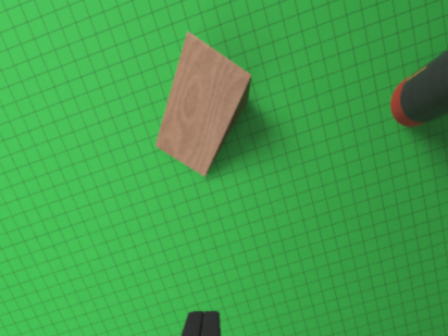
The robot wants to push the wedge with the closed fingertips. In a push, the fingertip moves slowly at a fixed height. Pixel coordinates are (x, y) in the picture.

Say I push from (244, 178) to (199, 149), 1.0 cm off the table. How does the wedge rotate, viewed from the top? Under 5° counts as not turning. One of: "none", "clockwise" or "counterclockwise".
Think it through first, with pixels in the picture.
In the picture, it goes mostly left.
The center of mass is at (205, 105).
The push's line passes below the center of mass.
Pushing left, below the center of mass, turns it clockwise.
Answer: clockwise
